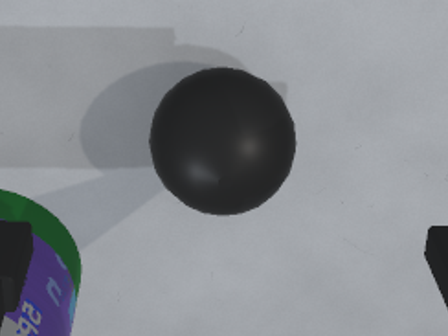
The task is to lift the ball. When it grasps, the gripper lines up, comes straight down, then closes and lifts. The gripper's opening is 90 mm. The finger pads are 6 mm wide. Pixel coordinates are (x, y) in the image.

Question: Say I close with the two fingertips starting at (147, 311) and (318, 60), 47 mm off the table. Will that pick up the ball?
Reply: No
